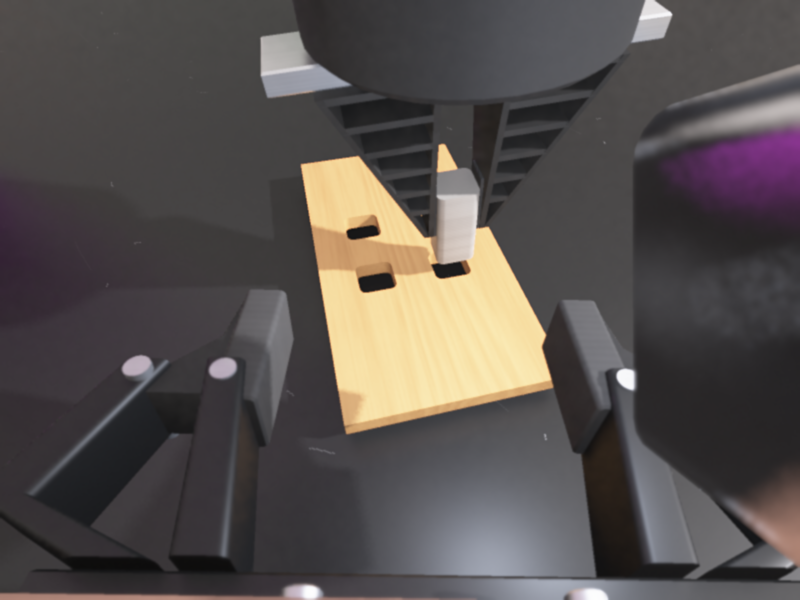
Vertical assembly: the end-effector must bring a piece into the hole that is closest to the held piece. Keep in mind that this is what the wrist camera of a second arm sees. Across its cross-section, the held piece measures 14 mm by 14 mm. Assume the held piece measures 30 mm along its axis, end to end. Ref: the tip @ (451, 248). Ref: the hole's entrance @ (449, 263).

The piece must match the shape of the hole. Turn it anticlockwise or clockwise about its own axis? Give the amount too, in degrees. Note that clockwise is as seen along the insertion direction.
Anticlockwise, 2 degrees
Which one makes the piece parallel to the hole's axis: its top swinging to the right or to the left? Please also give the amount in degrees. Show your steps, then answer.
Tip at (451, 248)
20 mm back along its center line: (453, 207)
If it were straight, that would be at (455, 205)
The difference has a component of 2.4 px to the left
At about 2.95 px/mm, that's 2.4 / 2.95 = 0.8 mm
Its top leans asin(0.8 / 20) = 2° that way, so its tip points to the right
So: Right, 2 degrees
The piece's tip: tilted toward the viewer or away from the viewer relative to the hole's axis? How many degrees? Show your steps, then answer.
If it were straight, the piece would be seen about 46° from end-on
It's seen about 44° from end-on
Its top leans 46 - 44 = 2° toward the viewer, so its tip points away from the viewer
So: Away, 2 degrees
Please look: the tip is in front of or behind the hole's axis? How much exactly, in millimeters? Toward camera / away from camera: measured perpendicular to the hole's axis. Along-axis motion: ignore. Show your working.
Tip at (451, 248), hole at (449, 263)
Gap along the axis ≈ 8.5 mm
Pushed straight in, it lands at (449, 263)
Its miss has a component of 0.1 px toward the viewer
Scale that way ≈ 1.86 px/mm
Offset = 0.1 / 1.86 = 0.1 mm
So: In front, 0.1 mm
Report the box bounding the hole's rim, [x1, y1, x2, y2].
[426, 248, 472, 280]
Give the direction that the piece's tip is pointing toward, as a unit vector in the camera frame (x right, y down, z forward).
[0.06, 0.61, 0.79]
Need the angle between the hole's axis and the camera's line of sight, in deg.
44 degrees
